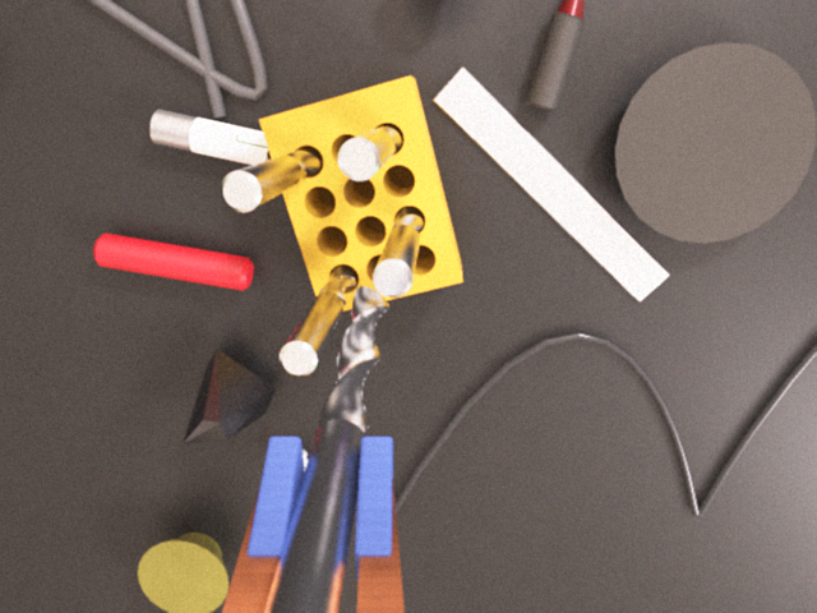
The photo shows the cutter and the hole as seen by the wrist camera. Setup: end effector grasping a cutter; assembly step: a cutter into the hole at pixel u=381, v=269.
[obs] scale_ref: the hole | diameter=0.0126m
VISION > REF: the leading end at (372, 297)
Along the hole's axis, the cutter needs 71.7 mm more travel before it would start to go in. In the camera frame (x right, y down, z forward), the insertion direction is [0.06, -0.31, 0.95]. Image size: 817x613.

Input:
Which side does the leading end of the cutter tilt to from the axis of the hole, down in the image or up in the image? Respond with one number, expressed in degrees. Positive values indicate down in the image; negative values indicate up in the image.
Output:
-10

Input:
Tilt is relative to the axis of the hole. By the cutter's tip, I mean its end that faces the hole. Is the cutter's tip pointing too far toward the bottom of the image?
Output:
No

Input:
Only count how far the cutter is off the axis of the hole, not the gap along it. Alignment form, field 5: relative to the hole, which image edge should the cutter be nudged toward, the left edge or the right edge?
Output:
Left edge

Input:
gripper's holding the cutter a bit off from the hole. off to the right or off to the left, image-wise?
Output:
to the right

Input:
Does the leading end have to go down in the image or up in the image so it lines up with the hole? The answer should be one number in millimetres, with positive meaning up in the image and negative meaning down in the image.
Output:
-10.2

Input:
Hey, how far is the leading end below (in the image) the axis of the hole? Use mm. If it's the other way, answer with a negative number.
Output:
-10.2

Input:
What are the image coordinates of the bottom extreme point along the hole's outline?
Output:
(381, 284)

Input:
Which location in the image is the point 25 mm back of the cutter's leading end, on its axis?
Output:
(362, 341)

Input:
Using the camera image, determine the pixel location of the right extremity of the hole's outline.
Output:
(397, 269)

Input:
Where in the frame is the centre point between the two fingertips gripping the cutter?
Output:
(332, 452)

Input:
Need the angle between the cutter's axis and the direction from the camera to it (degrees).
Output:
28

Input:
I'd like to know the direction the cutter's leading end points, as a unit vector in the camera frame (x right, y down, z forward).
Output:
[0.05, -0.47, 0.88]

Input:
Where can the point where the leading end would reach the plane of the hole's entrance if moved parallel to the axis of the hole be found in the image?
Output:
(392, 244)

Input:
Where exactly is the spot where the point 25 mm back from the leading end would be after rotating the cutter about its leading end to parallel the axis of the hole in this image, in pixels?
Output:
(361, 326)
